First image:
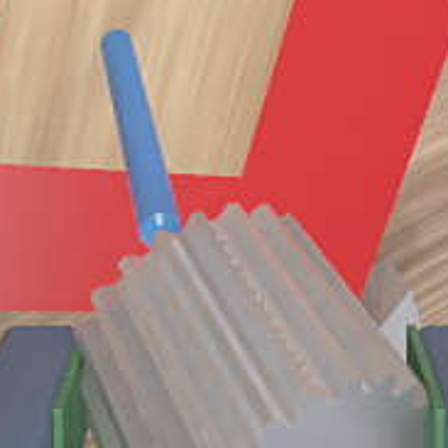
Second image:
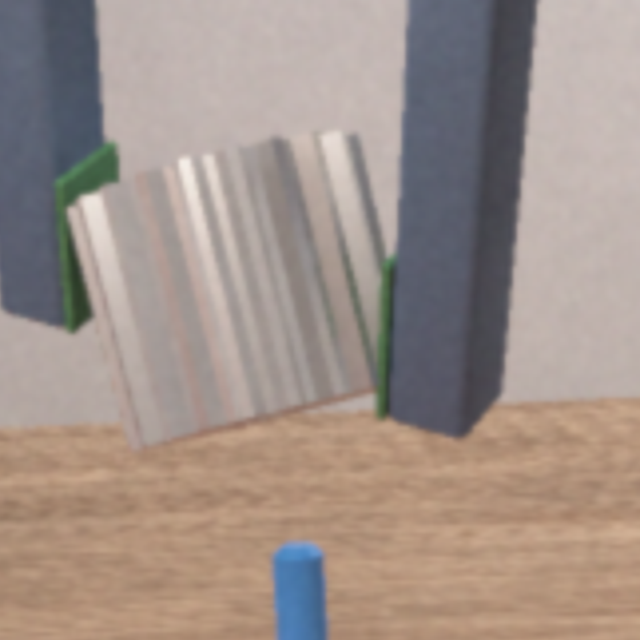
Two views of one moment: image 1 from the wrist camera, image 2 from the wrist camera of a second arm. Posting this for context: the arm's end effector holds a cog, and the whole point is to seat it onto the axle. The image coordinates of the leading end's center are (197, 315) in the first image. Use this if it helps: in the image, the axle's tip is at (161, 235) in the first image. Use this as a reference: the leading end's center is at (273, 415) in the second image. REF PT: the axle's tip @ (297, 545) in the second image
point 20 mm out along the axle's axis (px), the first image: (193, 370)
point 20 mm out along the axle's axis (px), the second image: (286, 343)
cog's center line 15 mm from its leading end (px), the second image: (235, 265)
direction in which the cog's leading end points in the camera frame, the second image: [0.24, 0.96, 0.16]
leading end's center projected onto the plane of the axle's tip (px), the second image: (280, 544)
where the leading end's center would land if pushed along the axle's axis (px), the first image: (176, 233)
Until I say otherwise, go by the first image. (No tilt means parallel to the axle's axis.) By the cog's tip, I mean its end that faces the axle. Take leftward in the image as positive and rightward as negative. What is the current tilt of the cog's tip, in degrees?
12.9°
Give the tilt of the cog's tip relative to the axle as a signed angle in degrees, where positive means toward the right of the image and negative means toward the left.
-12.9°
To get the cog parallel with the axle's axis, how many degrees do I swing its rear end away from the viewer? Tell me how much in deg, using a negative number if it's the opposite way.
-4.8
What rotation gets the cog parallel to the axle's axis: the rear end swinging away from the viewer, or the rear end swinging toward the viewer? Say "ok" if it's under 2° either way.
toward
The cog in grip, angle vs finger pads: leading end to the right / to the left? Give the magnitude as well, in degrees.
27.8° left
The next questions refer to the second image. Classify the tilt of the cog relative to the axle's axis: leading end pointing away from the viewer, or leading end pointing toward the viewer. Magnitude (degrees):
8.3° toward
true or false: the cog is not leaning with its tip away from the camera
true
